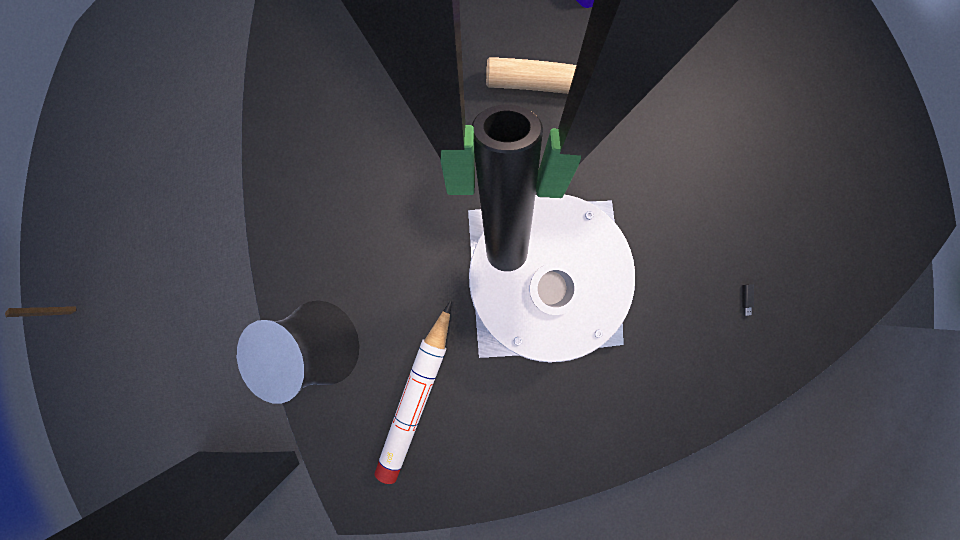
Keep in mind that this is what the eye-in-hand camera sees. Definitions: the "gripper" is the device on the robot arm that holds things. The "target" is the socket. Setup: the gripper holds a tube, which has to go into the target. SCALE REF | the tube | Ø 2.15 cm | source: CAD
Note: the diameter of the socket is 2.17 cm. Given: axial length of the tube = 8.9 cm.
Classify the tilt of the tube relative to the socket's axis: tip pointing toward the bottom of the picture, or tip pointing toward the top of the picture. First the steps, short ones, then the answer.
Tip at x=507, y=252
50 mm back along its center line: x=507, y=198
If it were straight, that would be at x=506, y=240
The difference has a component of 44.3 px toward the top of the picture
At about 2.57 px/mm, that's 44.3 / 2.57 = 17.2 mm
Its tail end leans asin(17.2 / 50) = 20° that way, so its tip points toward the bottom of the picture
Answer: down

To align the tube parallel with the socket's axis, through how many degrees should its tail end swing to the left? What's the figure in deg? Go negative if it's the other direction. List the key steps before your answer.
Tip at x=507, y=252
50 mm back along its center line: x=507, y=198
If it were straight, that would be at x=506, y=240
The difference has a component of 1.0 px to the right
At about 2.62 px/mm, that's 1.0 / 2.62 = 0.4 mm
Its tail end leans asin(0.4 / 50) = 0° that way
Answer: 0

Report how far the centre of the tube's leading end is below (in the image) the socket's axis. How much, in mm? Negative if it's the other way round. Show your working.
Tip at x=507, y=252, socket at x=556, y=288
Gap along the axis ≈ 19.0 mm
Pushed straight in, it lands at x=507, y=255
Its miss has a component of 33.6 px toward the top of the picture
Scale that way ≈ 1.75 px/mm
Offset = 33.6 / 1.75 = 19.2 mm
Answer: -19.2

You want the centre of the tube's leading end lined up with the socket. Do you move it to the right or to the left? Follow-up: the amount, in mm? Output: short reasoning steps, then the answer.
Tip at x=507, y=252, socket at x=556, y=288
Gap along the axis ≈ 19.0 mm
Pushed straight in, it lands at x=507, y=255
Its miss has a component of 49.0 px to the left
Scale that way ≈ 1.74 px/mm
Offset = 49.0 / 1.74 = 28.2 mm
Answer: right, 28.2 mm
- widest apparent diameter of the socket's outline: 38 px
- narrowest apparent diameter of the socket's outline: 37 px
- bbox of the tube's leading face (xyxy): [486, 234, 527, 271]
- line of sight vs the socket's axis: 8°
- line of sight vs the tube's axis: 25°
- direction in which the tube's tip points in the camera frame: [0.07, 0.38, 0.92]
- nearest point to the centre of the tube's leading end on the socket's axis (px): x=561, y=289
